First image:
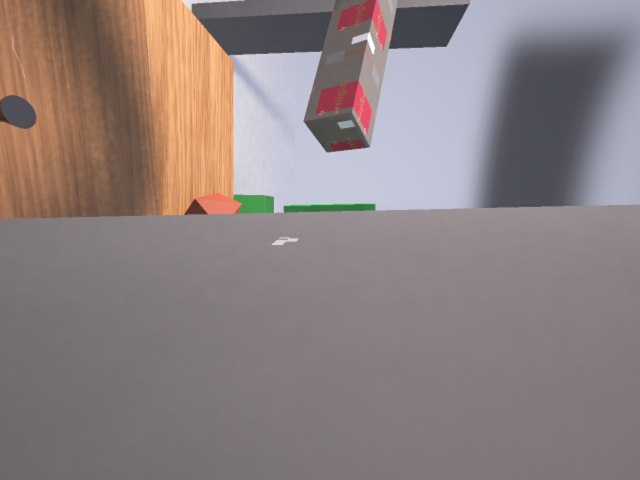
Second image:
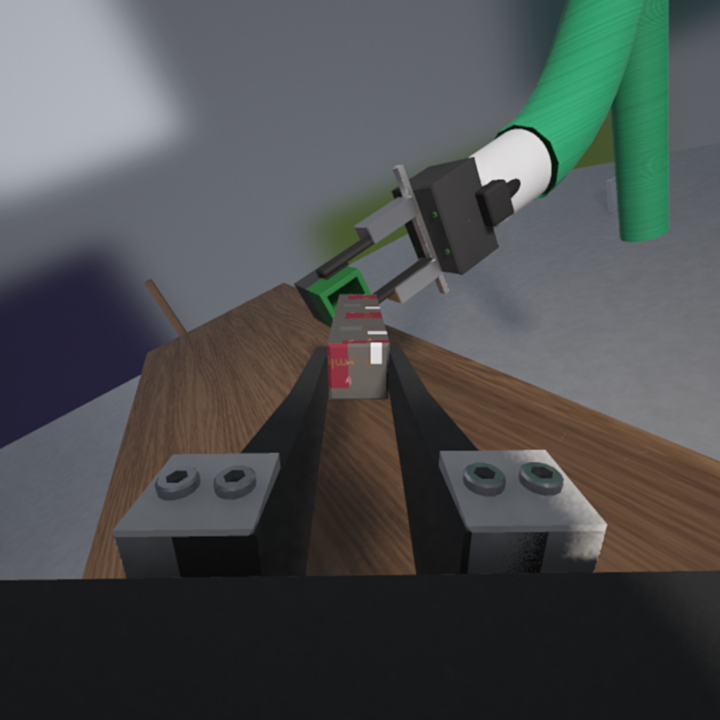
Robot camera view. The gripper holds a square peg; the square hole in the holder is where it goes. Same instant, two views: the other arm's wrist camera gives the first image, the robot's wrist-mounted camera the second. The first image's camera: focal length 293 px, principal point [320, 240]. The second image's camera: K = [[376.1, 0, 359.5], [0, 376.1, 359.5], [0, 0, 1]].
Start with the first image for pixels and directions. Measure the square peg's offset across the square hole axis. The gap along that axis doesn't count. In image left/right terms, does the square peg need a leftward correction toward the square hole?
Yes
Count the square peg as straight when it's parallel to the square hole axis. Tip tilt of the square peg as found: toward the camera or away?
As found, the tip is tilted 24° toward the camera.
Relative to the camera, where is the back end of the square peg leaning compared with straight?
Away from the camera
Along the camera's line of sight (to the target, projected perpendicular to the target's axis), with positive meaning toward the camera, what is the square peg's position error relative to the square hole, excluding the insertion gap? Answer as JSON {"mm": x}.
{"mm": -8.6}
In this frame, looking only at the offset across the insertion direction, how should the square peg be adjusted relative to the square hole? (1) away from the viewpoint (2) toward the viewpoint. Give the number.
2
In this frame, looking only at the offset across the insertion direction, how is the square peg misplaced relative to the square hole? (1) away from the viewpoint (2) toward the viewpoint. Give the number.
1
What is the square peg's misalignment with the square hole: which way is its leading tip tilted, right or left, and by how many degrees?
Left, 12 degrees
